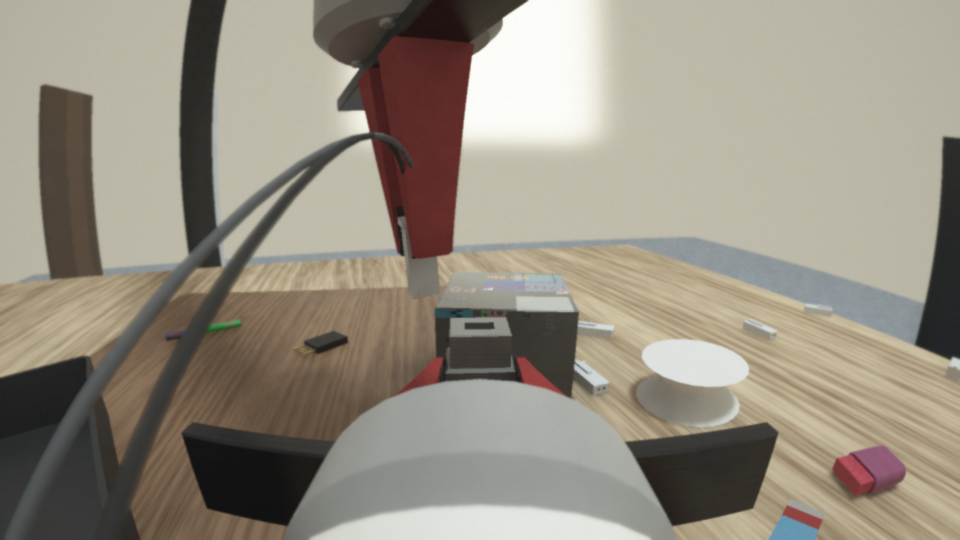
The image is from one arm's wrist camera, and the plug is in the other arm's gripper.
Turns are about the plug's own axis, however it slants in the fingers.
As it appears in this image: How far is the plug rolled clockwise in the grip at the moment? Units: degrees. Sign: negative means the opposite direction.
8
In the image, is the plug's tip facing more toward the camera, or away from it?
away
